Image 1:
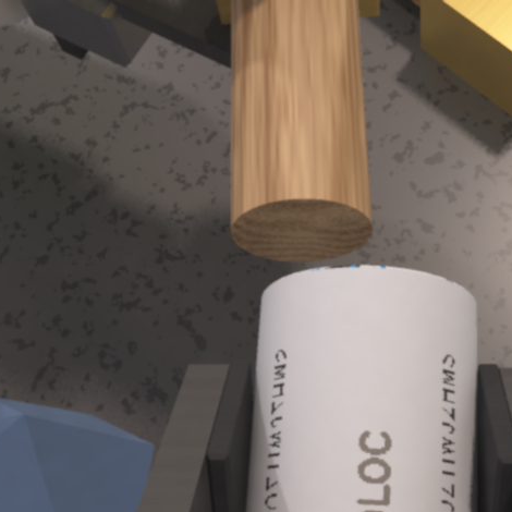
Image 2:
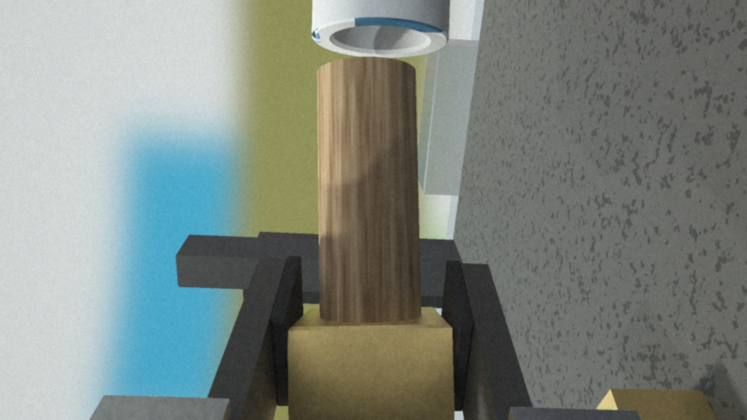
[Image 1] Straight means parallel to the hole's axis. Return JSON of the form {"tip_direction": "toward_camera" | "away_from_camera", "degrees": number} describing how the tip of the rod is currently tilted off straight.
{"tip_direction": "toward_camera", "degrees": 2.9}
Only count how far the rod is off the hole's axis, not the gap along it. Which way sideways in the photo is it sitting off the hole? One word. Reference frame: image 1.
left
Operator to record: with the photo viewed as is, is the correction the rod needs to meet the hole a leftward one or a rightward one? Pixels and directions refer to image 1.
Rightward
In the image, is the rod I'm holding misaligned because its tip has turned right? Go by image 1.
Yes
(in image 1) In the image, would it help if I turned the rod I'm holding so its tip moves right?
No
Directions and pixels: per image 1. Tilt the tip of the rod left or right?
Left
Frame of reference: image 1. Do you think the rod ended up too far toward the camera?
Yes
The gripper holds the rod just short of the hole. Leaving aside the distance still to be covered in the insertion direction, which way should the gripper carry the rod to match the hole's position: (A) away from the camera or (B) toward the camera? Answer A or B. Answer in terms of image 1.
A
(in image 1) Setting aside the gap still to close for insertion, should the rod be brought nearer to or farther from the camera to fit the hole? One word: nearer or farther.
farther
